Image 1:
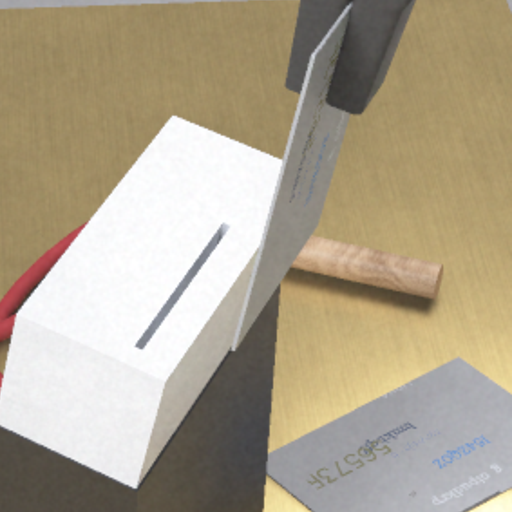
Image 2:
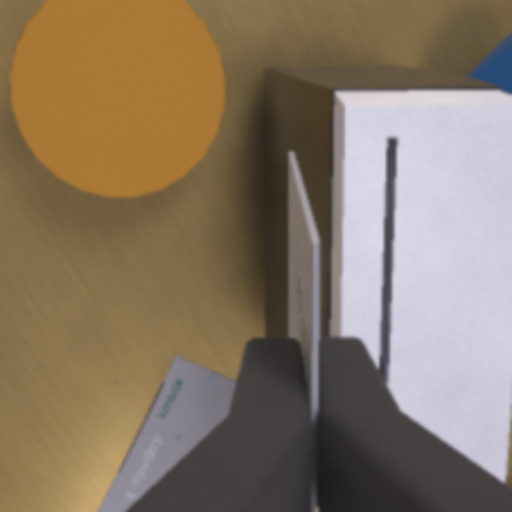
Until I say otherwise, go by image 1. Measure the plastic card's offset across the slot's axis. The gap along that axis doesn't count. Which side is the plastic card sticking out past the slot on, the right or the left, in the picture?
right
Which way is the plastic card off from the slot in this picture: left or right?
right
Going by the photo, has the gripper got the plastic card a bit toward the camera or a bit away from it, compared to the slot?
A bit toward the camera, 4 mm.
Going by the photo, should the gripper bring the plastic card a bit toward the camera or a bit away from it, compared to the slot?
A bit away from the camera, 4 mm.
